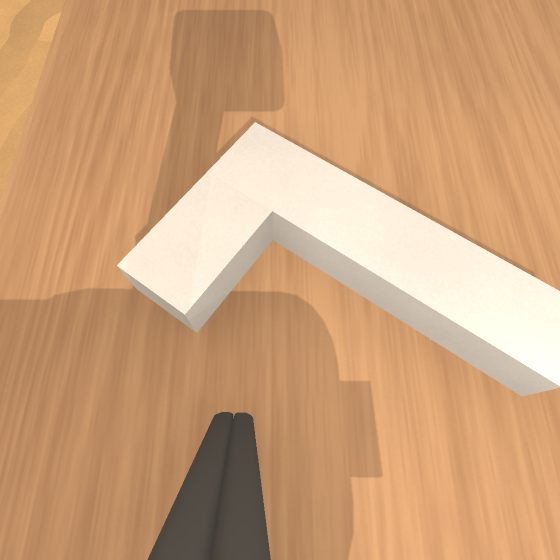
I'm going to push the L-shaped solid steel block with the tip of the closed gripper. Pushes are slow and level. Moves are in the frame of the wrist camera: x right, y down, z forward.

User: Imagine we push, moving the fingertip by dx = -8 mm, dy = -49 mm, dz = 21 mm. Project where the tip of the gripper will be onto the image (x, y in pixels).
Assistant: [213, 227]

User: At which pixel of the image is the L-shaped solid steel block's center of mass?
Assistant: [333, 250]

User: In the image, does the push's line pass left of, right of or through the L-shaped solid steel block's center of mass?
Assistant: Left of it

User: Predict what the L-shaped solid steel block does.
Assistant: It slides, and turns clockwise by about 25° (seen from above).
